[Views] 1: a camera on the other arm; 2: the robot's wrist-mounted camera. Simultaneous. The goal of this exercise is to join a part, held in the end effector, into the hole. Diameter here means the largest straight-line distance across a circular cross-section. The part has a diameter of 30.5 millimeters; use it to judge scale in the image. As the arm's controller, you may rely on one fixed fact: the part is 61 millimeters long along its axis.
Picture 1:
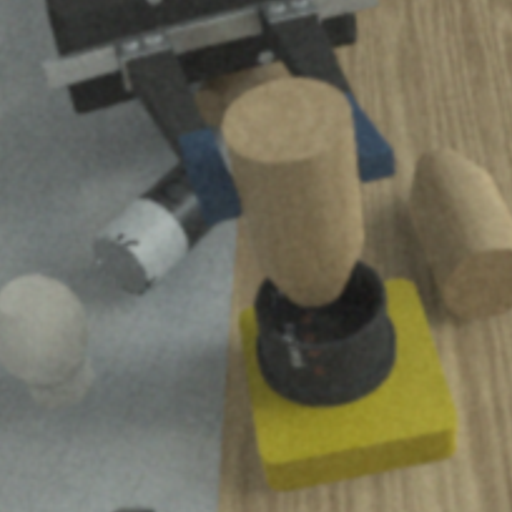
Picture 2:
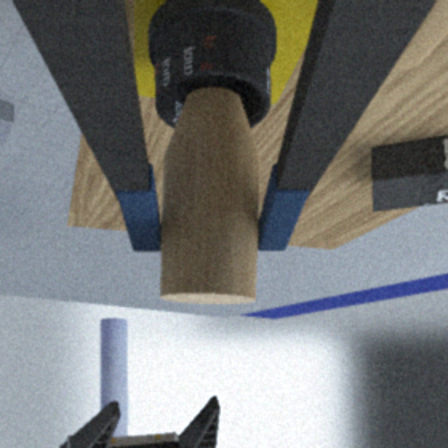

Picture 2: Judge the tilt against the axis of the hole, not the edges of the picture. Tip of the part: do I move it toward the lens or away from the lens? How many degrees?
Away from the lens, 4°
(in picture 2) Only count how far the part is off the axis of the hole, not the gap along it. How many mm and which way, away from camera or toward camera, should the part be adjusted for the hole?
5.4 mm away from the camera.
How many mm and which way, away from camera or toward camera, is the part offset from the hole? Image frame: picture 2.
5.4 mm toward the camera.
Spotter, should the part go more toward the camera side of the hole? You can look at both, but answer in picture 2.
No
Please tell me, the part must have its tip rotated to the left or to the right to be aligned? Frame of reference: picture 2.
To the left.
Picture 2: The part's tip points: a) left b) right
b
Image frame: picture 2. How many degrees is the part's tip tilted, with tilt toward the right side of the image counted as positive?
2°
